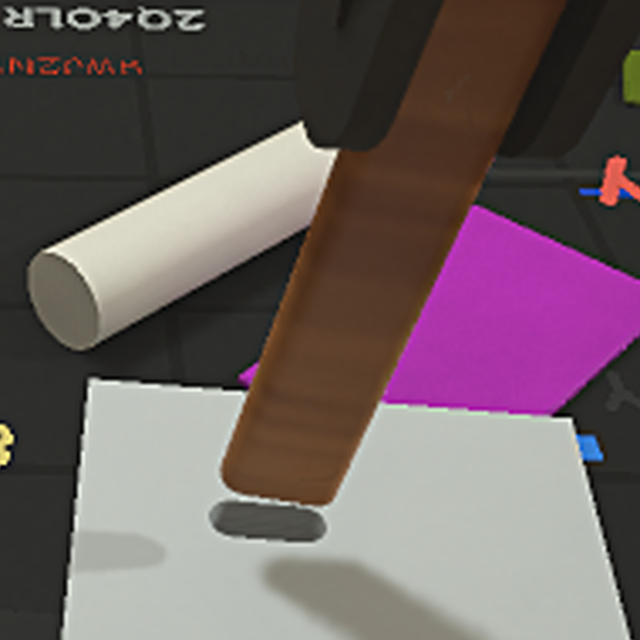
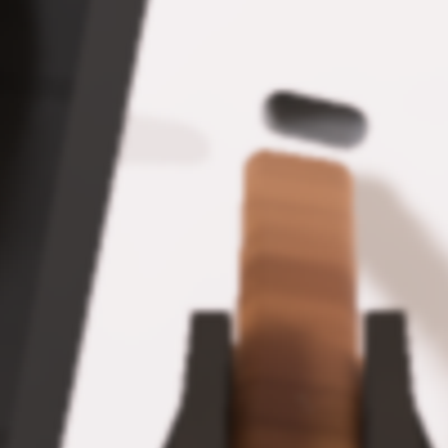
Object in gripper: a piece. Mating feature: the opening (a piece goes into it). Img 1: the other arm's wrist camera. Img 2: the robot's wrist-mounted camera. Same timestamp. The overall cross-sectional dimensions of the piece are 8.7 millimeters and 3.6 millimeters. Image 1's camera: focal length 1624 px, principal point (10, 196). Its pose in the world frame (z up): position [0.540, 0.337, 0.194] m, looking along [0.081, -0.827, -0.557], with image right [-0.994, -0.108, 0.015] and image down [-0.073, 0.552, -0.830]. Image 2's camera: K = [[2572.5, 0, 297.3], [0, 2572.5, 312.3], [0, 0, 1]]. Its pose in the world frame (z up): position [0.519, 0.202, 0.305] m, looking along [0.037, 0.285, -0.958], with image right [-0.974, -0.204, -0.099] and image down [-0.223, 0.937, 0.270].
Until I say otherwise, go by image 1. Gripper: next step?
Tilt the piece's back end 9° to the left and 9° further from the camera, pivoting on its tip. Shift the piece 2.9 mm further from the camera. Then slide it straight in.
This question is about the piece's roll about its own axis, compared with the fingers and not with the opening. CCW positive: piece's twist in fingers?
-10°
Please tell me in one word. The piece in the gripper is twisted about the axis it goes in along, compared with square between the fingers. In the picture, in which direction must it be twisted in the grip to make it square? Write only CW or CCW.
CCW
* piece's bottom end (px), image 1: (277, 483)
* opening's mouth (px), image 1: (267, 521)
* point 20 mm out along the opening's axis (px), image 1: (297, 315)
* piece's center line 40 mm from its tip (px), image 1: (452, 65)
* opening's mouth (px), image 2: (314, 120)
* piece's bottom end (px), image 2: (297, 173)
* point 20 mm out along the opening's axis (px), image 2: (288, 175)
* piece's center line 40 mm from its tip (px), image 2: (297, 427)
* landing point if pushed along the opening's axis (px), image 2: (306, 154)
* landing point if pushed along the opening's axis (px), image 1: (267, 549)
